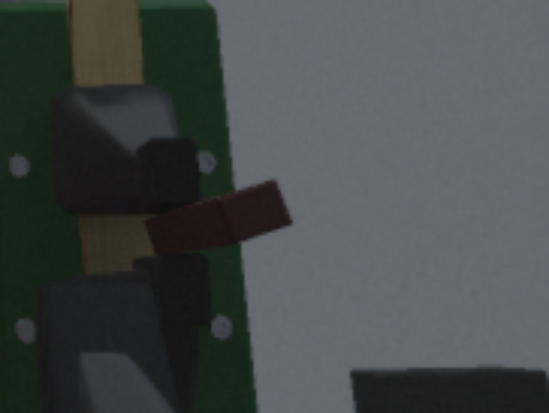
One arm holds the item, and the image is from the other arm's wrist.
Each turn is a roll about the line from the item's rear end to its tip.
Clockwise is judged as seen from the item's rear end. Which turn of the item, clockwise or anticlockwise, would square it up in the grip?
Anticlockwise

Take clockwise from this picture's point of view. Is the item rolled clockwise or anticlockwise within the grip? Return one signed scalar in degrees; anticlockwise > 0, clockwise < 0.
16

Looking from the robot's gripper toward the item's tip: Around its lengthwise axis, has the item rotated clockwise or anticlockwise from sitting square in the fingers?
Clockwise
